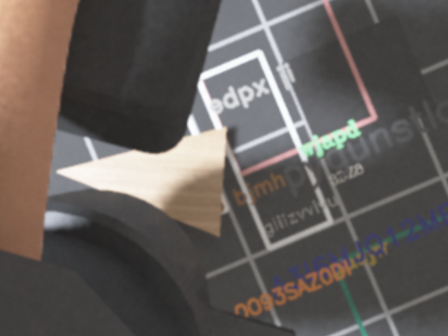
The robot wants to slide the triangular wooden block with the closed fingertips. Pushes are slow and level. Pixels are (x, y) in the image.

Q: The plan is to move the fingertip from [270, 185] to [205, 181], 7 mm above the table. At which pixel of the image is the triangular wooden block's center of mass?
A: [167, 178]

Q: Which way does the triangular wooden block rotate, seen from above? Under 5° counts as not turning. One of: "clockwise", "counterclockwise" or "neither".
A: neither
